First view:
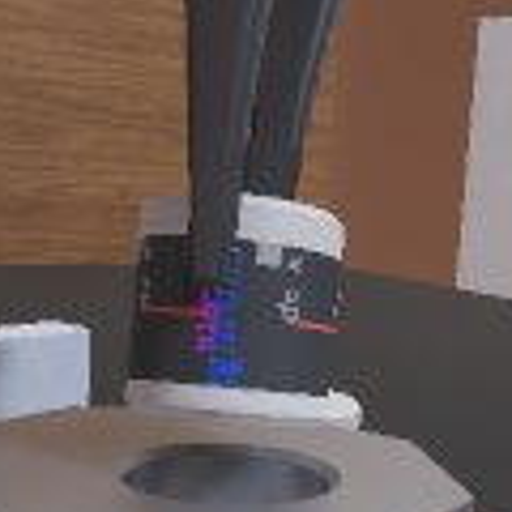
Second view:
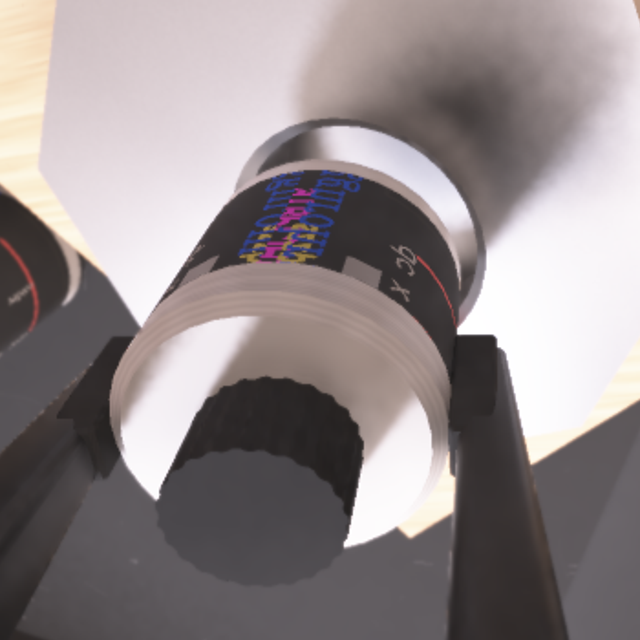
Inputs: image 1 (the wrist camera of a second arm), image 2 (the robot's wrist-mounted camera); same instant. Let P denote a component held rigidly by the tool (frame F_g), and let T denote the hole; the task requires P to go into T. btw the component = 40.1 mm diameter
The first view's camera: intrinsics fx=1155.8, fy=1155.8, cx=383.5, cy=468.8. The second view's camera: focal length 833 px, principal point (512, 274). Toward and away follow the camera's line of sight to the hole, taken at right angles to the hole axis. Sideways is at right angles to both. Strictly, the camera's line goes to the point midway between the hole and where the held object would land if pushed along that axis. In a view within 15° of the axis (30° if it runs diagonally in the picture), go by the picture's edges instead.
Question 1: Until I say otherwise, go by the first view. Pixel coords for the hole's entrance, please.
(228, 471)
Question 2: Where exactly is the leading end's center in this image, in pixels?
(226, 419)
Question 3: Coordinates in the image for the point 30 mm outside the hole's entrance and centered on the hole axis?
(234, 324)
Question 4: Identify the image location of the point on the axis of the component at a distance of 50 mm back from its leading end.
(248, 168)
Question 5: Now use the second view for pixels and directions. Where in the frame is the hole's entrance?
(356, 246)
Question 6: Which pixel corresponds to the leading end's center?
(336, 271)
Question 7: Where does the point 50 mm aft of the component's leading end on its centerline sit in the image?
(261, 495)
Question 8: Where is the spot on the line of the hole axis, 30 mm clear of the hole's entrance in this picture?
(282, 342)
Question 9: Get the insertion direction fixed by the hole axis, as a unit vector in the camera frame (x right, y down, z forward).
[0.19, -0.48, 0.85]
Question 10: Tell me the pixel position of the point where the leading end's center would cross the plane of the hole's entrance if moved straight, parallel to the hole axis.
(359, 241)
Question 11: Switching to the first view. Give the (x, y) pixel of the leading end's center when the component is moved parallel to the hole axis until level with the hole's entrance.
(224, 470)
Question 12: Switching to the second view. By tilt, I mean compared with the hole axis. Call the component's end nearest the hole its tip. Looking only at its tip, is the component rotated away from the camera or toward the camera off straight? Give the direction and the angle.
Away from the camera, 8°
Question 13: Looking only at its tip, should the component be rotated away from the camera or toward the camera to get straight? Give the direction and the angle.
Toward the camera, 8°
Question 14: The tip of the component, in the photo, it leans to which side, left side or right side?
left
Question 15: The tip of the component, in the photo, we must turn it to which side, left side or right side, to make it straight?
right
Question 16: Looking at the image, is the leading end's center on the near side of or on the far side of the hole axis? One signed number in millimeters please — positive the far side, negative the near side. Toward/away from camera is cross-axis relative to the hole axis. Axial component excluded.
-1.3
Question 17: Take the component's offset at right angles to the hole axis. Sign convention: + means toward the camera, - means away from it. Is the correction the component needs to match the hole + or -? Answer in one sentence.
The correction is -.
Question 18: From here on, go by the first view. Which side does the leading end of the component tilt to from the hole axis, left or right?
Left
